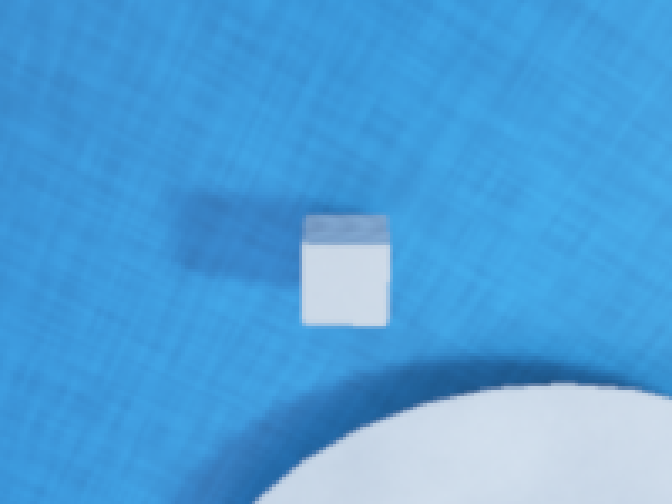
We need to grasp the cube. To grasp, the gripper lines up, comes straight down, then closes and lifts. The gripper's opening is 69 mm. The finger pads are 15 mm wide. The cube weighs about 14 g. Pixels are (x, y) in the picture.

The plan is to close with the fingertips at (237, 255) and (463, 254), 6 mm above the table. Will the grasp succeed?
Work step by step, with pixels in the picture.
Way in: clear.
The fingers overlap it by 19 mm from their tips.
Width at the pads: 24 mm
Once gripped, the pads press on it head-on.
Weight: about 14 g
Center of mass: (345, 269), 2 mm horizontally from the middle of where it's gripped
The pads can hold that.
Answer: Yes.
